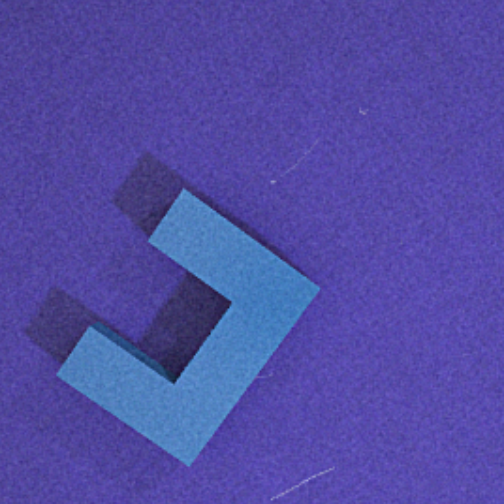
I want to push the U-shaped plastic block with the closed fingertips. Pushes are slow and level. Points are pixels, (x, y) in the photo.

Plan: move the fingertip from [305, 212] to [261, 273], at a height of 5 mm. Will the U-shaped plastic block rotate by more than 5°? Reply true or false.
false
